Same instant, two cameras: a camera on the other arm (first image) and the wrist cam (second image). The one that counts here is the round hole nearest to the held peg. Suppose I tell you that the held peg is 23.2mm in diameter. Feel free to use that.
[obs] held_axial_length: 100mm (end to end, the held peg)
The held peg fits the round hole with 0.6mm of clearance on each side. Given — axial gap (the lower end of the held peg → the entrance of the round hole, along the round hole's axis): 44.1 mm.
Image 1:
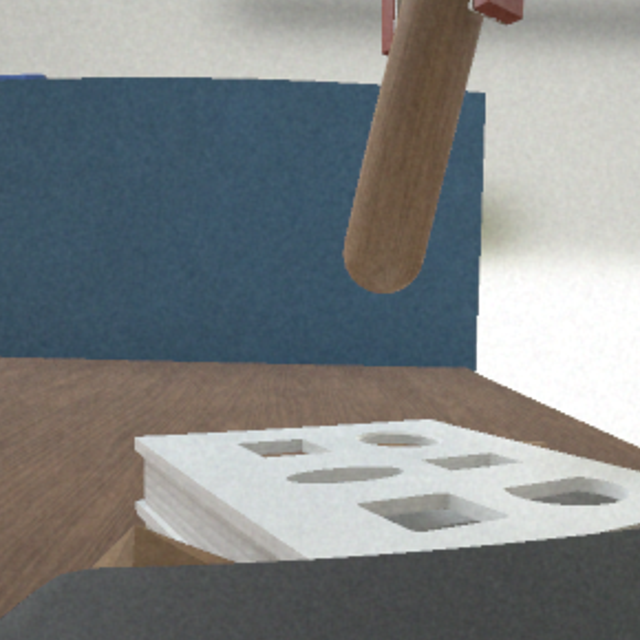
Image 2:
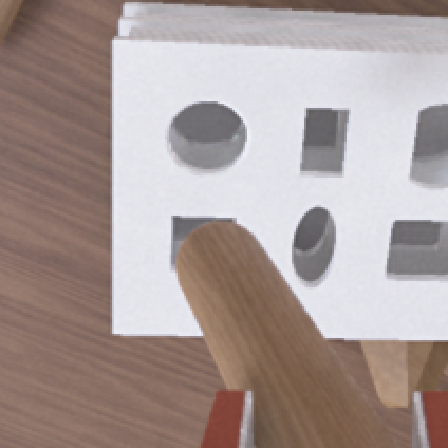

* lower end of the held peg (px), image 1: (375, 291)
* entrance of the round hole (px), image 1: (399, 438)
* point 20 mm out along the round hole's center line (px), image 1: (401, 372)
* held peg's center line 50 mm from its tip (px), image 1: (415, 121)
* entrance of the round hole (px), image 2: (208, 138)
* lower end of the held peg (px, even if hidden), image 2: (209, 245)
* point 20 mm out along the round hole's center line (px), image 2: (207, 168)
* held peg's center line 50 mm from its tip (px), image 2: (271, 353)
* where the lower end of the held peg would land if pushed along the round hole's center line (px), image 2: (209, 169)
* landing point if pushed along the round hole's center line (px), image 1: (370, 441)

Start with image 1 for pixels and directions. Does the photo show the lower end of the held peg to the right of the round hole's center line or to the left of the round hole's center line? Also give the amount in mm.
left, 8 mm

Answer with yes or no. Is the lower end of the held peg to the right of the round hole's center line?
no

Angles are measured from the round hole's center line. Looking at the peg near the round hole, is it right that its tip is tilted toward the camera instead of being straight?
No

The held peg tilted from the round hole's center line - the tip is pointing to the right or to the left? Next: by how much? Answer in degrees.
left, 11°

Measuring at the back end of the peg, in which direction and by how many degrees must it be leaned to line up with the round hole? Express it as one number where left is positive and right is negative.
+11°

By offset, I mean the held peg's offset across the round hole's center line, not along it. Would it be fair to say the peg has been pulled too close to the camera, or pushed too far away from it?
pulled

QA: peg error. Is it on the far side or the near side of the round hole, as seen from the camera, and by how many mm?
Near side, 6 mm

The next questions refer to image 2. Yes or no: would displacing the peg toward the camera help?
Yes

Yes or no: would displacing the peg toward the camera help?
Yes
